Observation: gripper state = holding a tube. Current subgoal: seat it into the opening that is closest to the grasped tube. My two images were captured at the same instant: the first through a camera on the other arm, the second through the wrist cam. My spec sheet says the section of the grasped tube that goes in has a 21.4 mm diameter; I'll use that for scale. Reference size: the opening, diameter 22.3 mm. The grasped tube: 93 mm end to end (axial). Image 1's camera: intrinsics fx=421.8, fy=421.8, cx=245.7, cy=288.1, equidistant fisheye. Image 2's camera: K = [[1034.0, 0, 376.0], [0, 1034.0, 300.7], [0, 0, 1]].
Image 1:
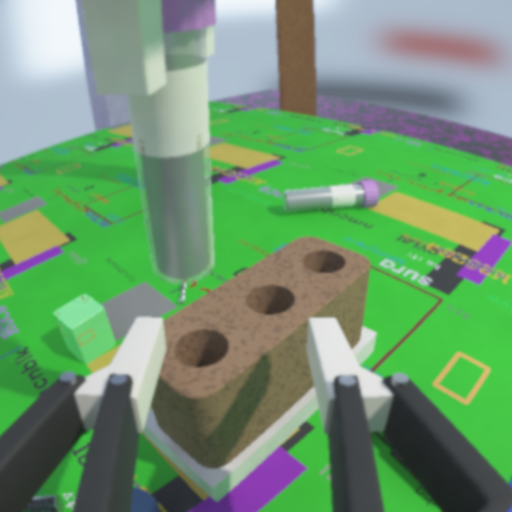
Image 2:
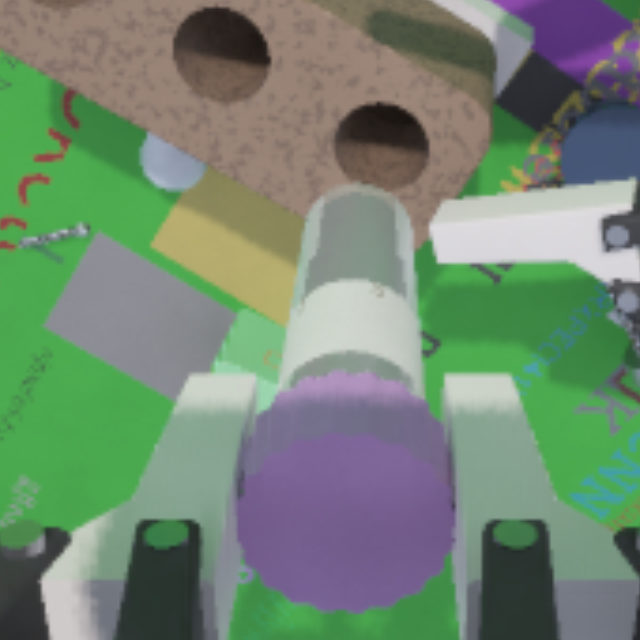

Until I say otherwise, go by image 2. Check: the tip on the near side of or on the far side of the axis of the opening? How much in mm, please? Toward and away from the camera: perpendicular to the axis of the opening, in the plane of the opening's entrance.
far side, 1.5 mm
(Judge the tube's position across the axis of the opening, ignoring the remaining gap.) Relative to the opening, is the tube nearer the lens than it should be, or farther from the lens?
Farther
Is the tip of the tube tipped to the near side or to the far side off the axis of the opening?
far side
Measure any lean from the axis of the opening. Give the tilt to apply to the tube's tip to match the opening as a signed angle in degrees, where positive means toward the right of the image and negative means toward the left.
+5°
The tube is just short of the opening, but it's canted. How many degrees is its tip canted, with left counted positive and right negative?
+5°
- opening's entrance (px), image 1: (201, 347)
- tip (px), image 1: (183, 265)
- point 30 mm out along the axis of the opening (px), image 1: (190, 286)
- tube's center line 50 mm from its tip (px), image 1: (170, 128)
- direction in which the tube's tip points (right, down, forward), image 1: [-0.01, 0.72, 0.69]
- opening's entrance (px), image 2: (381, 148)
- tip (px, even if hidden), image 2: (358, 232)
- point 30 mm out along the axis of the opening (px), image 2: (364, 206)
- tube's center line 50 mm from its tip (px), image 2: (353, 351)
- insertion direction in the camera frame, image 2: [0.12, -0.52, 0.84]
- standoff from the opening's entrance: 38.5 mm
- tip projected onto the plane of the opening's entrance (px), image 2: (380, 154)
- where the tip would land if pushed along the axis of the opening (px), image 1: (198, 346)
